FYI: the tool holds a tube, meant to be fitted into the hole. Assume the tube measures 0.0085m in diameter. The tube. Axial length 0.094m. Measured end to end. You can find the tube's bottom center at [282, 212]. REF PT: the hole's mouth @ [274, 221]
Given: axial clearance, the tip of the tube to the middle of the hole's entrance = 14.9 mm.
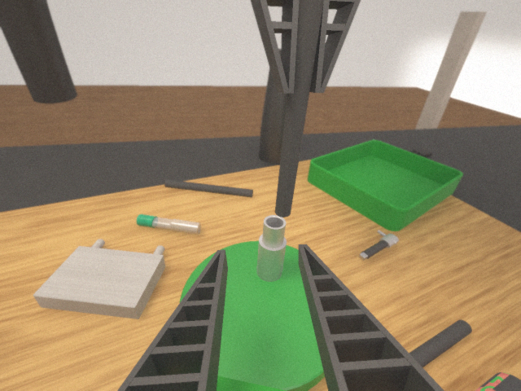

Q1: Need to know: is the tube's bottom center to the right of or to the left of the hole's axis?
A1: right

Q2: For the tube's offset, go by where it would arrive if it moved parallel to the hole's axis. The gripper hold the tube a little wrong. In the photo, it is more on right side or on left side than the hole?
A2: Right side

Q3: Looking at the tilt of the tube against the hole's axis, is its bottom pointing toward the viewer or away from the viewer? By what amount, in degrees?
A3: 4° away

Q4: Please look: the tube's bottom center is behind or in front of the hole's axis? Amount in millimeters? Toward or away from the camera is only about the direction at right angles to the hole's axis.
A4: 10 mm in front

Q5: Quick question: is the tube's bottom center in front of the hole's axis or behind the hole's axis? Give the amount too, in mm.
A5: 10 mm in front

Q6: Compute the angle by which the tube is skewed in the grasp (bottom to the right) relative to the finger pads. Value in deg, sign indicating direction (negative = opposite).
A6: 0

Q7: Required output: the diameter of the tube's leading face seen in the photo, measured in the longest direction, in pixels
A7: 16

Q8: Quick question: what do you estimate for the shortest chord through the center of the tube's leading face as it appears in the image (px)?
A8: 10

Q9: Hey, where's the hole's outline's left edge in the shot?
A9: [266, 220]

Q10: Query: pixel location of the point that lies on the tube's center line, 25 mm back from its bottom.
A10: [287, 172]

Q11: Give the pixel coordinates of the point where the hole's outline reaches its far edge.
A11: [275, 216]

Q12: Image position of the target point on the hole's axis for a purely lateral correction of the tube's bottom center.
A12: [277, 201]

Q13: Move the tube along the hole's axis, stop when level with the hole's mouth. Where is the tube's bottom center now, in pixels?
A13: [280, 233]
